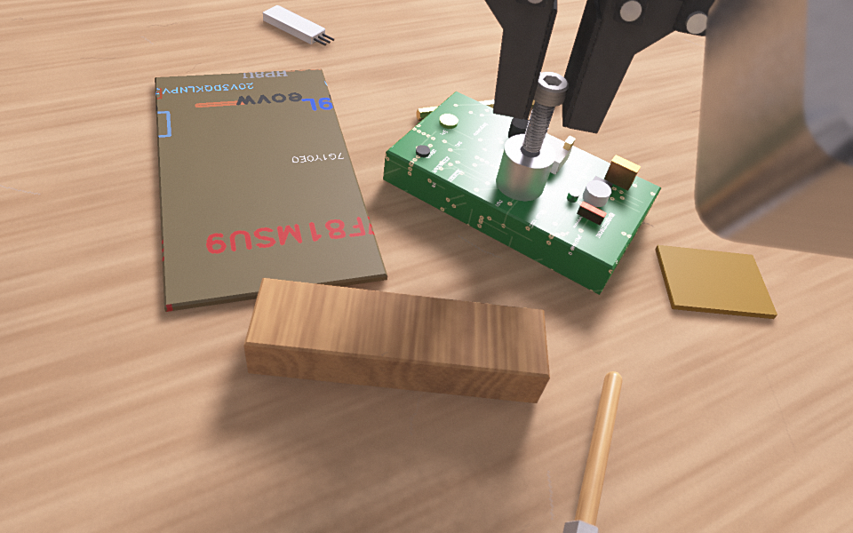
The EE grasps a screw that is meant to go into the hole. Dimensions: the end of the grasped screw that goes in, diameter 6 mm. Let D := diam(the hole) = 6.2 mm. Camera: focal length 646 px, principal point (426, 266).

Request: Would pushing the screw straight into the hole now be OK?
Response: Yes. It's lined up and straight, so slide it straight in.
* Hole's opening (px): (530, 150)
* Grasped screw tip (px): (531, 146)
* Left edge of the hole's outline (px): (519, 147)
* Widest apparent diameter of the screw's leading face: 20 px
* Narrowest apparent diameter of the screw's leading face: 12 px
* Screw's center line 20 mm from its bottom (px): (550, 87)
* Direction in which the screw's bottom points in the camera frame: [-0.12, 0.65, 0.75]
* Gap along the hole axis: 1.6 mm
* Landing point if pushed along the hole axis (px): (530, 150)
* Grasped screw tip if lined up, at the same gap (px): (531, 146)
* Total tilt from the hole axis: 0°
